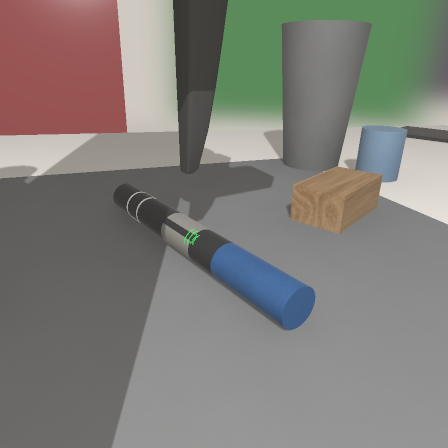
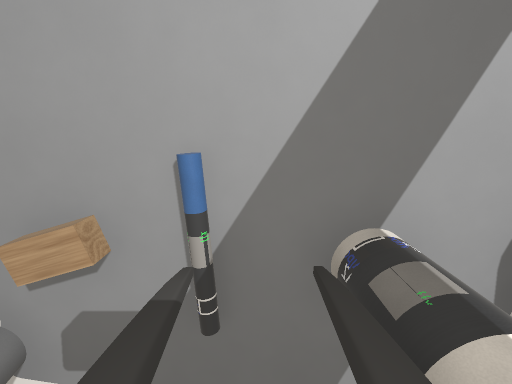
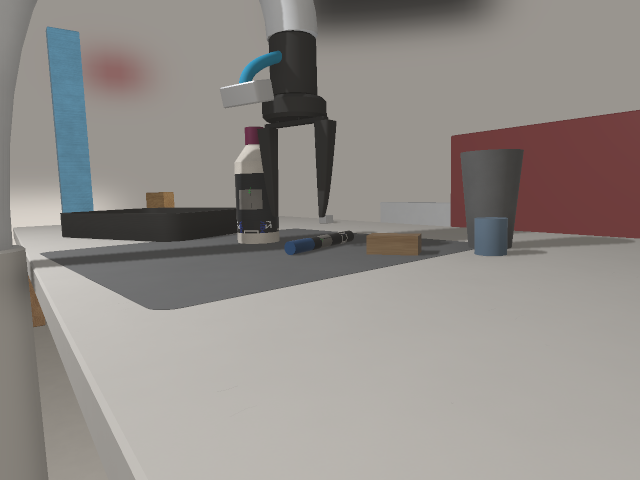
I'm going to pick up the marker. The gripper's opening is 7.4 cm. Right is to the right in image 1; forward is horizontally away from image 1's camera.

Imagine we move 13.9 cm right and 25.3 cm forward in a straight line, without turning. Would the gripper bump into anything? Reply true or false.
true
